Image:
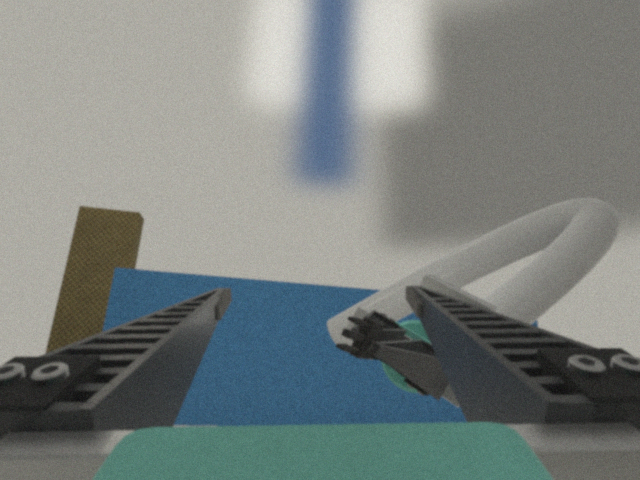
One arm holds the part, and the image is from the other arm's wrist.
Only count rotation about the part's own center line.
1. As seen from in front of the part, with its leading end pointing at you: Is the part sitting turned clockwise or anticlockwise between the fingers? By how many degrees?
Anticlockwise, 7°

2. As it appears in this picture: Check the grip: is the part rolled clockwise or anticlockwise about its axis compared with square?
Anticlockwise

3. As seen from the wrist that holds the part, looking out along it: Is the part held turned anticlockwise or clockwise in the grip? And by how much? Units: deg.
Clockwise, 7°

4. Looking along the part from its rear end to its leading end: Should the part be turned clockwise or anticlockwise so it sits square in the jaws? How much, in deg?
Anticlockwise, 7°
